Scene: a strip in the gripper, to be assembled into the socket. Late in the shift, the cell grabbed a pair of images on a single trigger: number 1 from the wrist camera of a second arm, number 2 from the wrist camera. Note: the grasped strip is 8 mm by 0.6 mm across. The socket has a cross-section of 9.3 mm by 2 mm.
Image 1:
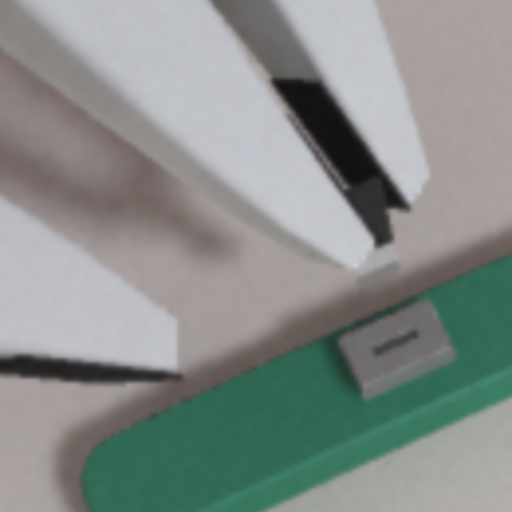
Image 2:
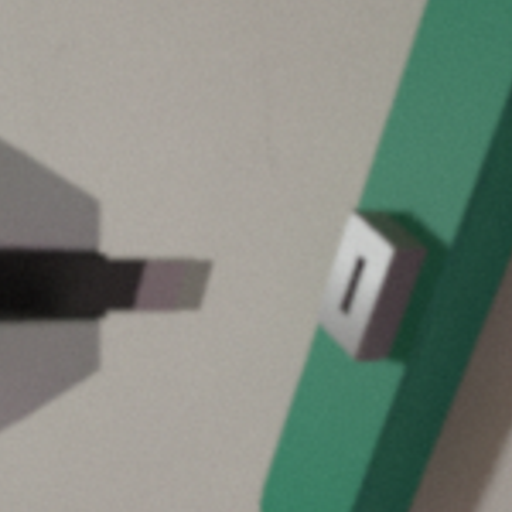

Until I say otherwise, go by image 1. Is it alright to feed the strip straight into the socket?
Yes. It's lined up and straight, so push it straight in.

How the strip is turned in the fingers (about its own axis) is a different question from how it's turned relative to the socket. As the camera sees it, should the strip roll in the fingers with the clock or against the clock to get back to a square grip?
against the clock

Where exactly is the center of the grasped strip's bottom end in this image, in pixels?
(379, 278)

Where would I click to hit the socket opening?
(394, 341)

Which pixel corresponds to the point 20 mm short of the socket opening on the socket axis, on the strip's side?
(382, 291)

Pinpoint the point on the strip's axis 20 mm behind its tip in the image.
(365, 218)

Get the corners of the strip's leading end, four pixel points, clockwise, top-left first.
(358, 286), (399, 268), (400, 270), (359, 288)

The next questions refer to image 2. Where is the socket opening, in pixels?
(352, 285)

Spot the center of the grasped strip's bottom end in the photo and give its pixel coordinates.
(206, 285)

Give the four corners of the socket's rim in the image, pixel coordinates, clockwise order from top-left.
(358, 255), (365, 261), (346, 315), (340, 308)

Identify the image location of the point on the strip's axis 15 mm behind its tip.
(103, 285)

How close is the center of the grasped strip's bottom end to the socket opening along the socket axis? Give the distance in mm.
25 mm

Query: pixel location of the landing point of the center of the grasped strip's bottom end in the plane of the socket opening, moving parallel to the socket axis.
(352, 285)

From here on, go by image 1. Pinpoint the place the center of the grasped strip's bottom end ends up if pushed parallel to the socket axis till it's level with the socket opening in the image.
(395, 341)

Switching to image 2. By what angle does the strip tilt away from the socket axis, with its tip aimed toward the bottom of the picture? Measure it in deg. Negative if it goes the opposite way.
0

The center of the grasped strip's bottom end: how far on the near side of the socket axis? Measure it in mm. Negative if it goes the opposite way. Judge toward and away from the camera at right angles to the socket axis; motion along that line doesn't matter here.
0
